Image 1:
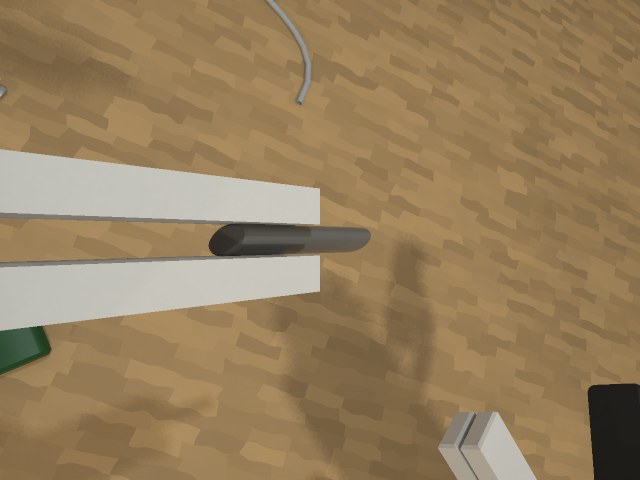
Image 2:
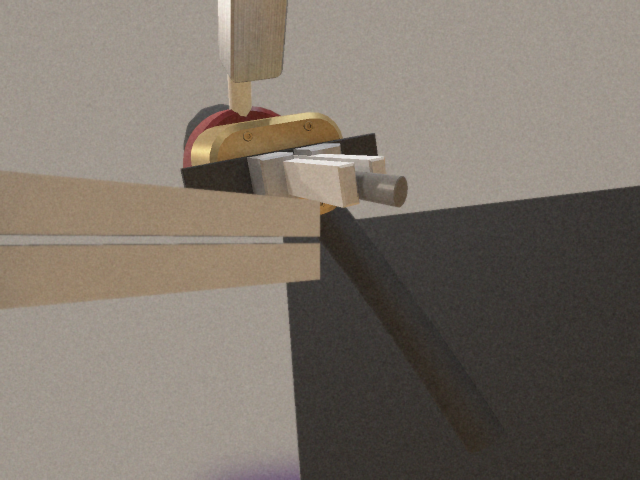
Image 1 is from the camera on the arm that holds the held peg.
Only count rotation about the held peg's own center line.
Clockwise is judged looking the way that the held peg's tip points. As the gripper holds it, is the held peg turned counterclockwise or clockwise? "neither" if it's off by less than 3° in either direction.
counterclockwise

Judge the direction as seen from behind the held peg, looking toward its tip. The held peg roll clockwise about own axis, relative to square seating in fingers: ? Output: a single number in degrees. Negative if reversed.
-16.2

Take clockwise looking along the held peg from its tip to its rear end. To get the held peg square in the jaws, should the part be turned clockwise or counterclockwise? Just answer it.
counterclockwise

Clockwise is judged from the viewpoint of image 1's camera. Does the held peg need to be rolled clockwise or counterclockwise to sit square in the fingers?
clockwise

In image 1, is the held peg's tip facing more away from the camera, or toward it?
away
